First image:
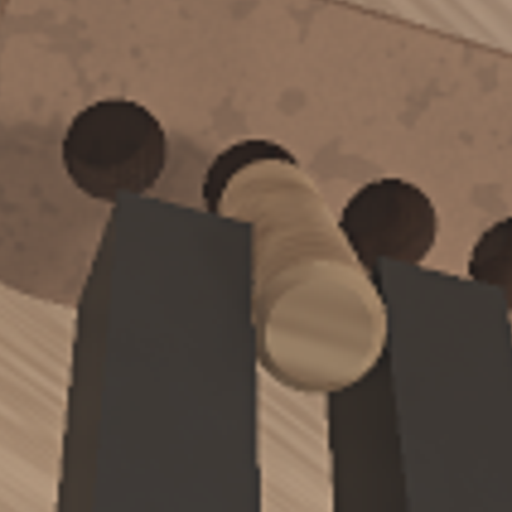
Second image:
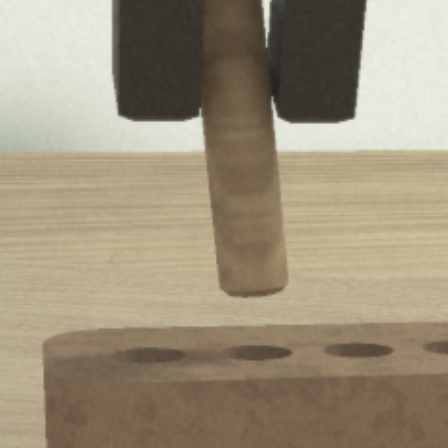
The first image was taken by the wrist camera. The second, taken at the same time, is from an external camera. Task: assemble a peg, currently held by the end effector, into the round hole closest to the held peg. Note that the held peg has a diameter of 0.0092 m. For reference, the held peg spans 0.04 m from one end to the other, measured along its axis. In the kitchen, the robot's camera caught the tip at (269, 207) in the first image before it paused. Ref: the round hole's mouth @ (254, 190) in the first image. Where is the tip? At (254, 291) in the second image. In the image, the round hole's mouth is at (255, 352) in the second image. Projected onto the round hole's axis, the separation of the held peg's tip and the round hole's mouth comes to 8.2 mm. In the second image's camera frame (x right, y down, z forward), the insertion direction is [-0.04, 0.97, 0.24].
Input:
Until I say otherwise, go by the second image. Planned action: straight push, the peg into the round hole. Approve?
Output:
No. Tilt the peg's tail end 4.9° right, pivoting on its tip. Then push it straight in.
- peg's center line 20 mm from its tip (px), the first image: (291, 260)
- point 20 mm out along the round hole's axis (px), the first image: (292, 241)
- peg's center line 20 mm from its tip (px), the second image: (240, 141)
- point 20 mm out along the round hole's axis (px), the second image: (253, 204)
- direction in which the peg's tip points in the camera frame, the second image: [0.04, 0.96, 0.27]
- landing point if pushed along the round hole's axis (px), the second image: (255, 352)
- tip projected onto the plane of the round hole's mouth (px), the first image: (255, 188)
